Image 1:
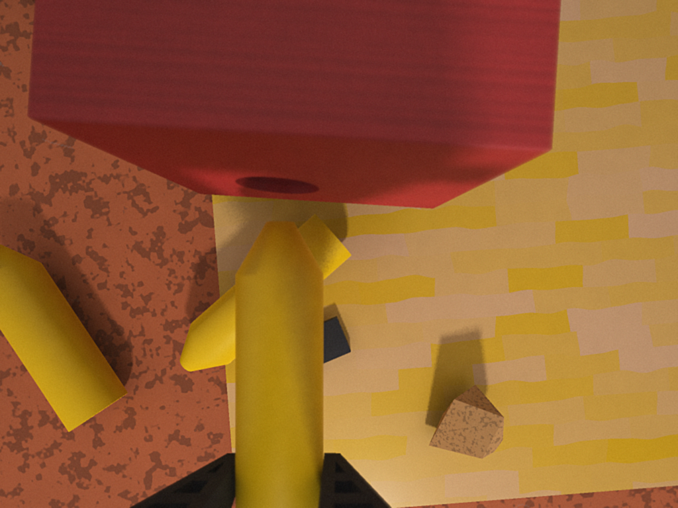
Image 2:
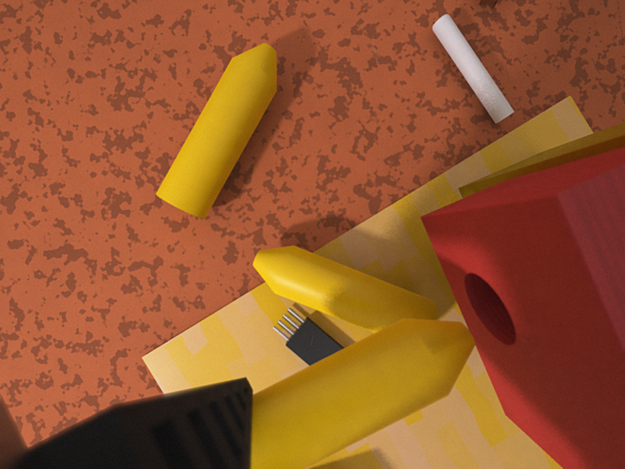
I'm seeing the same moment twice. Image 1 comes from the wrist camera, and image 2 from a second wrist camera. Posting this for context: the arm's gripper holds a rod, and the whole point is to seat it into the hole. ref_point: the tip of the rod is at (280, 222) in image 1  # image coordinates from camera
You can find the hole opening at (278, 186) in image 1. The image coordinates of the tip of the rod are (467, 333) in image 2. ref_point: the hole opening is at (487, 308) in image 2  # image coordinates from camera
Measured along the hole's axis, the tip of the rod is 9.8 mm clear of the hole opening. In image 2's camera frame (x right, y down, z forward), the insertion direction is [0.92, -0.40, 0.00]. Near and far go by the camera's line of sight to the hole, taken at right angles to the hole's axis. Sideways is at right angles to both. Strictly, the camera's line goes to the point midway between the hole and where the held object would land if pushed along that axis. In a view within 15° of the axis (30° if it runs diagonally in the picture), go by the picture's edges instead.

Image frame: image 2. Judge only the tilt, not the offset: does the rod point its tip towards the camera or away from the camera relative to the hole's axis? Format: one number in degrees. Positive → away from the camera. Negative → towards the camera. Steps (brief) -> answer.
Tip at (467, 333)
50 mm back along its center line: (300, 417)
If it were straight, that would be at (295, 407)
The difference has a component of 1.3 px away from the camera
At about 0.87 px/mm, that's 1.3 / 0.87 = 1.5 mm
Its tail end leans asin(1.5 / 50) = 2° that way, so its tip points towards the camera
=> -2
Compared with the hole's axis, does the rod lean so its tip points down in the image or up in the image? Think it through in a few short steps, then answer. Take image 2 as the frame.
Tip at (467, 333)
50 mm back along its center line: (300, 417)
If it were straight, that would be at (295, 407)
The difference has a component of 11.6 px down in the image
At about 4.17 px/mm, that's 11.6 / 4.17 = 2.8 mm
Its tail end leans asin(2.8 / 50) = 3° that way, so its tip points up in the image
=> Up
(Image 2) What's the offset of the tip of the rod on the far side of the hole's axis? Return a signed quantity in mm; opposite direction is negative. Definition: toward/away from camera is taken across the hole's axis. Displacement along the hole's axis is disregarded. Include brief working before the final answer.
Image 2: tip at (467, 333), hole at (487, 308)
Image 1: tip at (280, 222), hole at (278, 186)
Let g be the gap along the axis, d the offset away from image 2's camera, and s the offset downward in image 2
s ≈ 3.8 mm
In image 2 it looks 7.9 mm out along the axis: 0.94 g + 0.35 d - 0.01 s = 7.9
In image 1 it looks 1.1 mm across the axis (right is positive): 0.56 d + 0.83 s = 1.1
Solving: g = 9.8 mm, d = -3.7 mm
=> -3.7
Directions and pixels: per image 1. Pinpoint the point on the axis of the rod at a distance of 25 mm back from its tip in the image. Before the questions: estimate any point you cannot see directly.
(280, 323)
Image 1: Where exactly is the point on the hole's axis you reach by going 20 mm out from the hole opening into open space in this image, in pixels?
(273, 262)
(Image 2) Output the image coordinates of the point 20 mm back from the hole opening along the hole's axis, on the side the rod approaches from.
(423, 336)
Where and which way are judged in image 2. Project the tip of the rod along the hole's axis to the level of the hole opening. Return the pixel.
(500, 318)
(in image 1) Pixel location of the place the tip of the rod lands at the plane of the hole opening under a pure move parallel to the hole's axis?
(282, 182)
